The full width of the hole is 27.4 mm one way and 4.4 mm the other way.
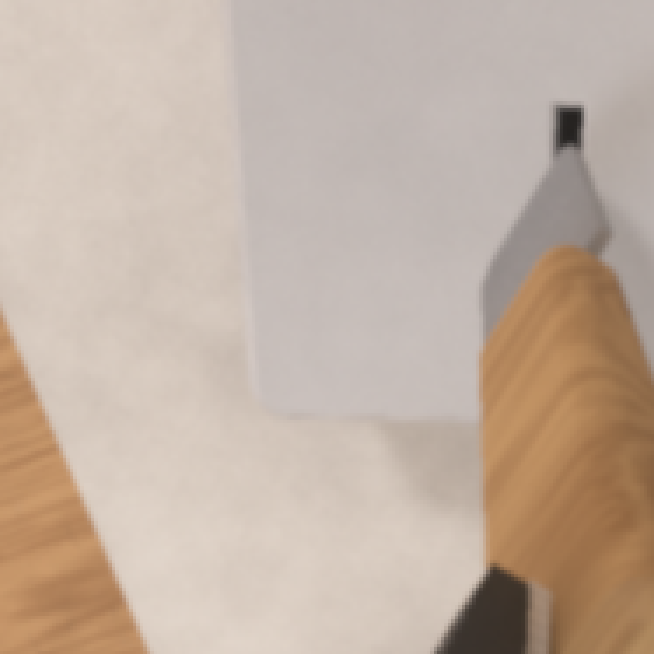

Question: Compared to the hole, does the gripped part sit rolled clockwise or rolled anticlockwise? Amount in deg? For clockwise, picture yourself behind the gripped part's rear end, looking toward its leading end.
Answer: 32° clockwise
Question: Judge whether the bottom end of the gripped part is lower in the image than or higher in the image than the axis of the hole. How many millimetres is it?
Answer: 0.1 mm higher
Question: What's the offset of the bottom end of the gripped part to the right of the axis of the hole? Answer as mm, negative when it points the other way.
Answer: -5.9
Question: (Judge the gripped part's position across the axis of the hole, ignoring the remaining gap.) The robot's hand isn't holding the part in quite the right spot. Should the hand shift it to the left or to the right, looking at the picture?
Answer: It should shift it to the right.
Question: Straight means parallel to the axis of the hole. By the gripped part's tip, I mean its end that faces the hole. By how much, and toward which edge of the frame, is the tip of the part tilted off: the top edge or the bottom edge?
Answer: 3° toward the top edge
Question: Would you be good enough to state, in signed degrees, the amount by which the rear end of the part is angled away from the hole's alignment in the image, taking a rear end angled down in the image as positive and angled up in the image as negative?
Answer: +3°
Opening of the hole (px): [567, 195]
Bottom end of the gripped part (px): [527, 207]
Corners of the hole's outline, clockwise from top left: [555, 106], [583, 107], [579, 281], [553, 280]
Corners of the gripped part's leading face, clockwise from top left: [560, 149], [565, 152], [495, 264], [490, 261]
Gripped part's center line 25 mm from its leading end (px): [535, 251]
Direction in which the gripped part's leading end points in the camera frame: [-0.09, -0.42, 0.90]
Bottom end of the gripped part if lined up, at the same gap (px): [566, 208]
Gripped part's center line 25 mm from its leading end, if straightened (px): [518, 243]
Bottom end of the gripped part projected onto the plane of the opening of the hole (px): [530, 195]
